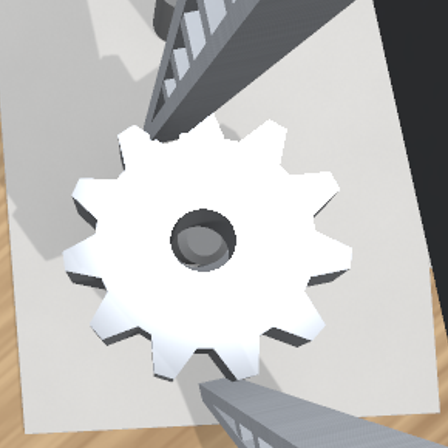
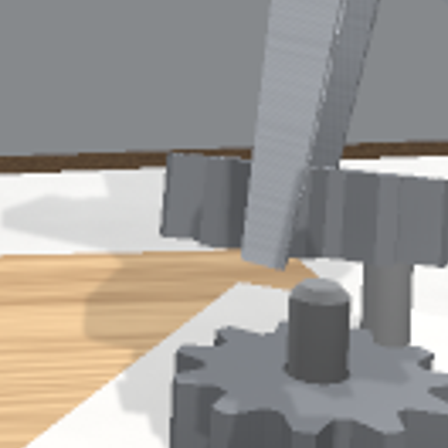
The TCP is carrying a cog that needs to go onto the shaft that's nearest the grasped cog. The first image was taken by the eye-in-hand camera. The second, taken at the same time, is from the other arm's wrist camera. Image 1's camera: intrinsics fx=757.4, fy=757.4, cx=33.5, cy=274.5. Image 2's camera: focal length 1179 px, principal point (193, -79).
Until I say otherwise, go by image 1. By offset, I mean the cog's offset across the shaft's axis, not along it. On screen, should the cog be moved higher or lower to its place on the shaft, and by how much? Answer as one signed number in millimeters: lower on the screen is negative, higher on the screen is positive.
+3.9 mm

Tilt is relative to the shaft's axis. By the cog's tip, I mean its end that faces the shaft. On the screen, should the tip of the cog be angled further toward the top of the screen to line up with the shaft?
Yes

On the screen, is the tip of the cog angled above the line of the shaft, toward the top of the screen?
No

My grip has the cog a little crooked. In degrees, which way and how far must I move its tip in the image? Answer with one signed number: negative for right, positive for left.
2.3°

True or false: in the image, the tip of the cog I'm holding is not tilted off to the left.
True

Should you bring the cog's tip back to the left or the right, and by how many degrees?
The left, 2.3°

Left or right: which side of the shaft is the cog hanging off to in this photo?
left

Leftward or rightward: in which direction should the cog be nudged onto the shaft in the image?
Rightward
